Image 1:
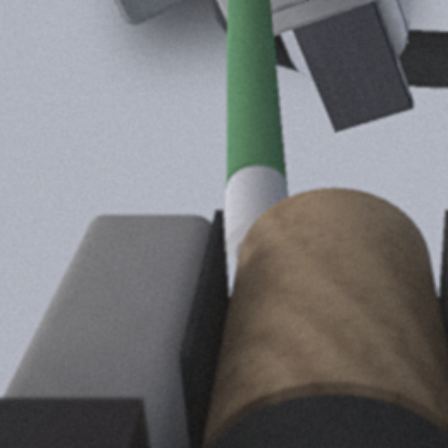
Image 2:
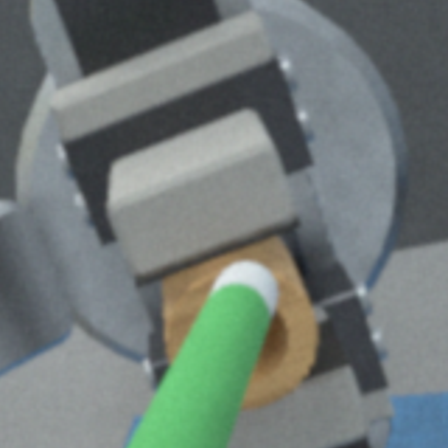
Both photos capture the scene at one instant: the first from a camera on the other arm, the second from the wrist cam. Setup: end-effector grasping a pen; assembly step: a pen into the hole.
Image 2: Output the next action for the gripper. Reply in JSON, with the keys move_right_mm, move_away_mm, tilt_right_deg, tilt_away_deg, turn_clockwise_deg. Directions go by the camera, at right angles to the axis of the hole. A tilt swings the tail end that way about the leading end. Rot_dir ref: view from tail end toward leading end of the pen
{"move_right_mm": -2.2, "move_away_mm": 8.5, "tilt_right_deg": 9, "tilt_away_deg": 5, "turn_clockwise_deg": 0}
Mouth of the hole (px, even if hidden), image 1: (334, 269)
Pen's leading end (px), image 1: (259, 252)
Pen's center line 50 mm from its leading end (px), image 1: (250, 37)
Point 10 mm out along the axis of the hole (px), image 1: (334, 216)
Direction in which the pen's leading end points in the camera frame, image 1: [0.10, 0.59, -0.80]
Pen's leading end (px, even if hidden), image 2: (247, 291)
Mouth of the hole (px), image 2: (241, 341)
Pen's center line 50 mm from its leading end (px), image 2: (186, 429)
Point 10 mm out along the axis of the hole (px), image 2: (248, 367)
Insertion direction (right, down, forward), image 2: [0.05, -0.37, 0.93]
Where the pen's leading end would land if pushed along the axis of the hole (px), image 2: (242, 274)
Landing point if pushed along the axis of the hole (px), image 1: (253, 293)
